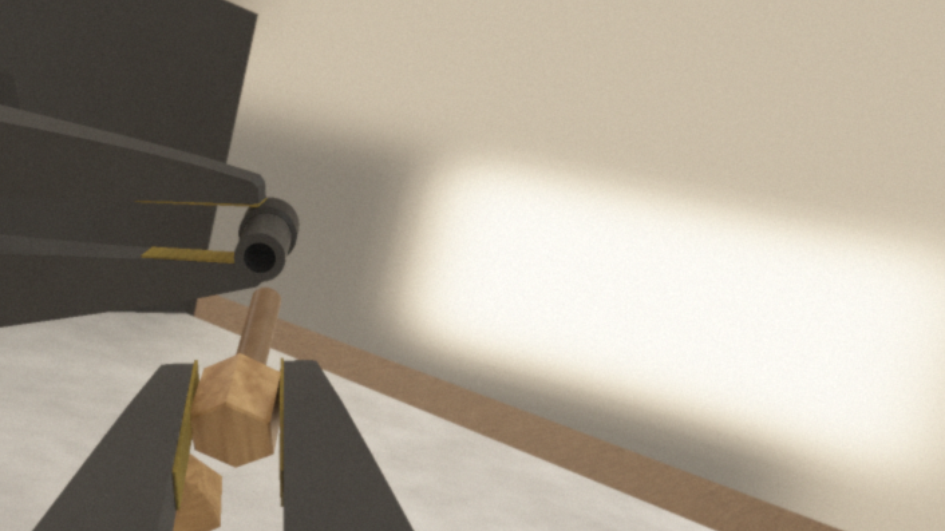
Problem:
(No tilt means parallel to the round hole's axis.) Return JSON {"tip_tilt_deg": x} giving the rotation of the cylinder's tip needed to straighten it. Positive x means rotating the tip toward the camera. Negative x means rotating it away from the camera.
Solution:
{"tip_tilt_deg": -16}
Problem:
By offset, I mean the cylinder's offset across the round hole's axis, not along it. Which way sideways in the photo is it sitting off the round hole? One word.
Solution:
right
